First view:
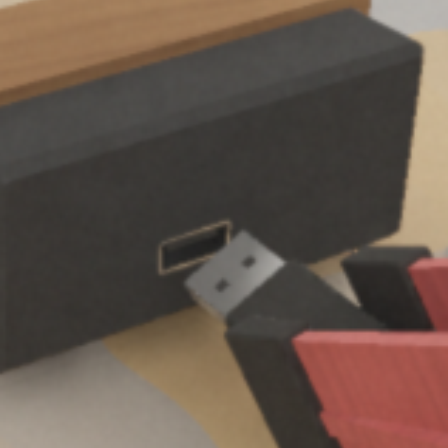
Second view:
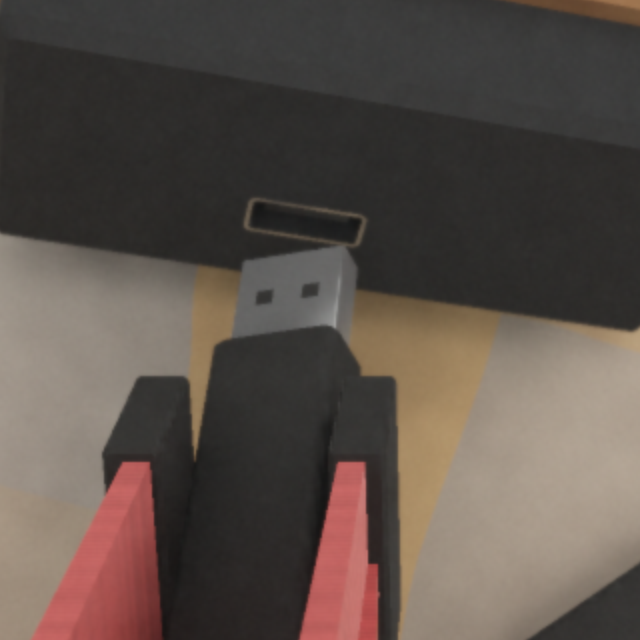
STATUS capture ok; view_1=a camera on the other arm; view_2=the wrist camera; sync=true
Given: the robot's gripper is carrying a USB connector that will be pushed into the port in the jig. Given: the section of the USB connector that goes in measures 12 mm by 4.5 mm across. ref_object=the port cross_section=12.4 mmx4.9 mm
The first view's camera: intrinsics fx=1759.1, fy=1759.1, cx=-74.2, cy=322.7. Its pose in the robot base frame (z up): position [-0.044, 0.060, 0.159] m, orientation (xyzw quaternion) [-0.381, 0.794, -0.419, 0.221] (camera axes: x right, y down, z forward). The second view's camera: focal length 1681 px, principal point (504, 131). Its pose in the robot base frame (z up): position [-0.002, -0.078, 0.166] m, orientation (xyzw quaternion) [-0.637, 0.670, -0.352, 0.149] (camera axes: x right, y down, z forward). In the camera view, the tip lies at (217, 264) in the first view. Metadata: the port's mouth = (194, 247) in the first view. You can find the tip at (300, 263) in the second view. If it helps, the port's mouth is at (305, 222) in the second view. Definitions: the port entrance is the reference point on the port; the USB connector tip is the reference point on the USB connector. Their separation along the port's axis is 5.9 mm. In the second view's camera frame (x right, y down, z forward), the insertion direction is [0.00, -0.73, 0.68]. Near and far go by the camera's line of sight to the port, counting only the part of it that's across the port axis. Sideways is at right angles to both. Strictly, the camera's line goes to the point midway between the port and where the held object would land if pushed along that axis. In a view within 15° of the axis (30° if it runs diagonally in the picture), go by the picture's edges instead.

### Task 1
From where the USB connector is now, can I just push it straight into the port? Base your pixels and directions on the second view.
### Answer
No. Turn the USB connector 30° clockwise, as seen from its tail end. Then push it straight in.

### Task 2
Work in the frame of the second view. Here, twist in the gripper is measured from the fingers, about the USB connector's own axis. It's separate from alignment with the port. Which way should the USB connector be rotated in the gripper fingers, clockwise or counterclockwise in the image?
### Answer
Clockwise

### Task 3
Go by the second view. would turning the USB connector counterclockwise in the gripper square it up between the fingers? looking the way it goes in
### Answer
no
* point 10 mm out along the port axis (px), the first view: (234, 276)
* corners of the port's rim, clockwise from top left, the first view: (162, 244), (228, 222), (226, 249), (160, 271)
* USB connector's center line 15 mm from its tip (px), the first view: (279, 313)
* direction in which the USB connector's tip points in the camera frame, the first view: [-0.47, -0.50, 0.73]
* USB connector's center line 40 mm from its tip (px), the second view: (255, 601)
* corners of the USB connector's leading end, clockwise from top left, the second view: (242, 259), (344, 243), (358, 267), (257, 283)
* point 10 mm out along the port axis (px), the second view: (297, 293)
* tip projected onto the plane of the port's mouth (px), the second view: (305, 222)
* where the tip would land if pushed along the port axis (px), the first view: (194, 247)
